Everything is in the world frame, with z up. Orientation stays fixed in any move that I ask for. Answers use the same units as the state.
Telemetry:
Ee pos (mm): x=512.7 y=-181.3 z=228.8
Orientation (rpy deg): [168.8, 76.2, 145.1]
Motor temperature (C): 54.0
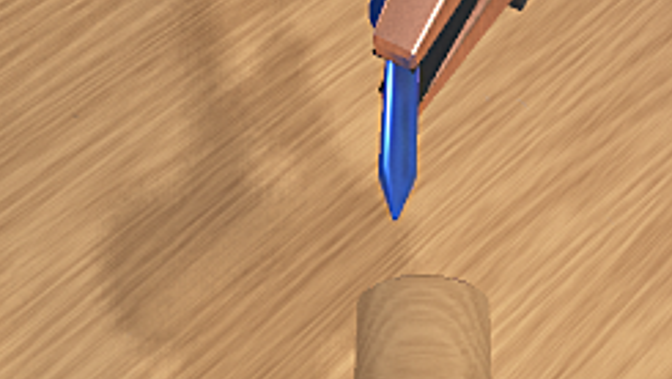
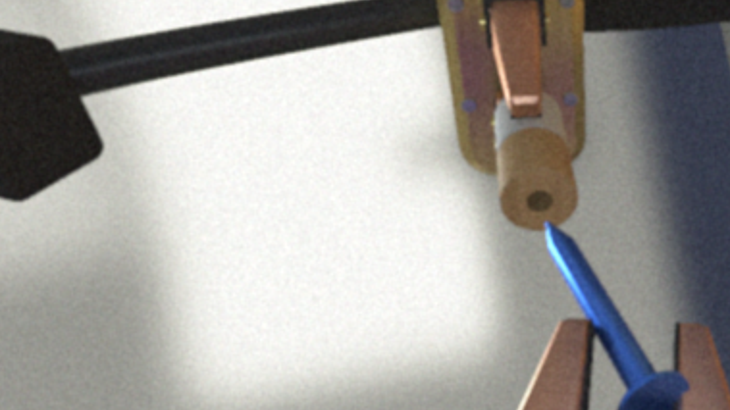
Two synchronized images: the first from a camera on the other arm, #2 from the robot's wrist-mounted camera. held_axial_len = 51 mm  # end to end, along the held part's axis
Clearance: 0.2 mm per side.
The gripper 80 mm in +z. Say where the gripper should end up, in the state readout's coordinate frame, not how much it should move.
x=512.7 y=-181.3 z=308.8
